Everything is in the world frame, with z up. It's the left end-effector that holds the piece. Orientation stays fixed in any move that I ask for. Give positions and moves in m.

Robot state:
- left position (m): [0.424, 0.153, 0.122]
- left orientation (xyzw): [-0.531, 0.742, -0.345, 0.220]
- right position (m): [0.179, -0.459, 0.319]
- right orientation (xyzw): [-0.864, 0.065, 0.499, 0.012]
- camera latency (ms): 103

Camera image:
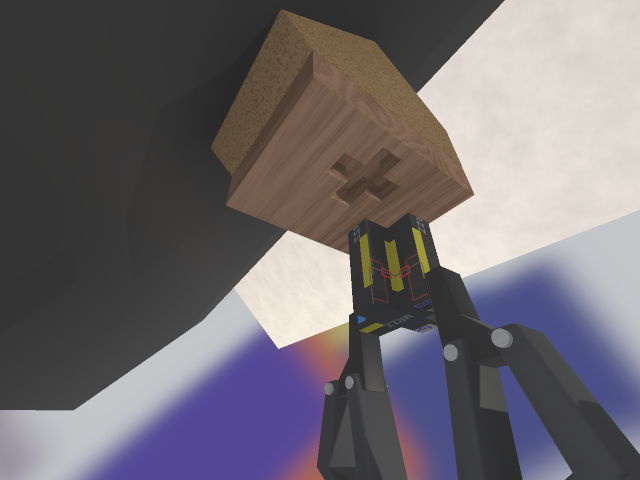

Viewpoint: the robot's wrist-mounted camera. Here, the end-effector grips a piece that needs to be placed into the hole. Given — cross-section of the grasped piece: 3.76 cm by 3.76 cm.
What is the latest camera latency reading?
103 ms

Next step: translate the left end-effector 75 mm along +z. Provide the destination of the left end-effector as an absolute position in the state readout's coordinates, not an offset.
[0.424, 0.153, 0.197]
